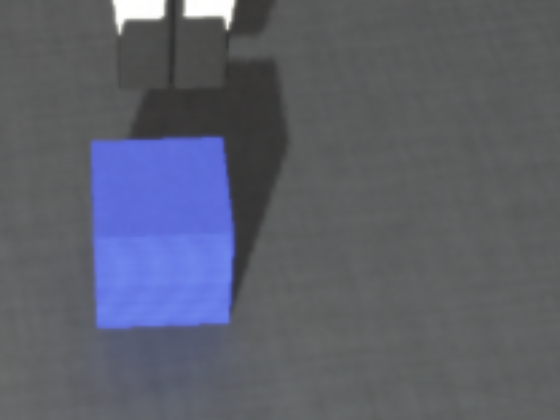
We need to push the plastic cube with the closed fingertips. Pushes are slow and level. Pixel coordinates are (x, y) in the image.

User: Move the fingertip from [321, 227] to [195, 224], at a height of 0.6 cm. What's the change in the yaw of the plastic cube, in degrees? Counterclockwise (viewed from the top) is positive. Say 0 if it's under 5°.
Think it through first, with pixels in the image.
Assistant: In the image, it goes mostly left.
The center of mass is at [159, 232]. Projected to the push's height, it's at [159, 252].
The push's line passes above the center of mass.
Pushing left, above the center of mass, turns it counterclockwise.
Answer: 15
